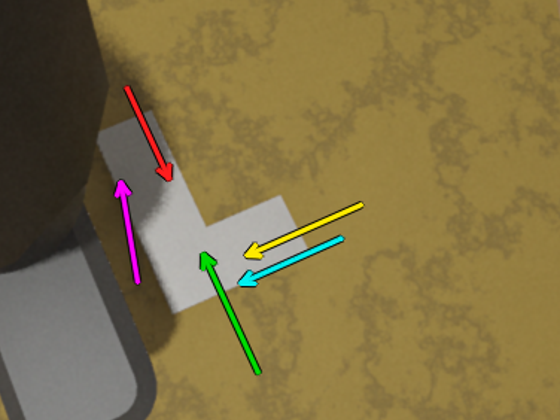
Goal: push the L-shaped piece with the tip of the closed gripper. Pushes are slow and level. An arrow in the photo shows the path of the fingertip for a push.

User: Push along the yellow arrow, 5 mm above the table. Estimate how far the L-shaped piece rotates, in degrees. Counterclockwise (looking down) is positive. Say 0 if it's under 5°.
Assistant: -13
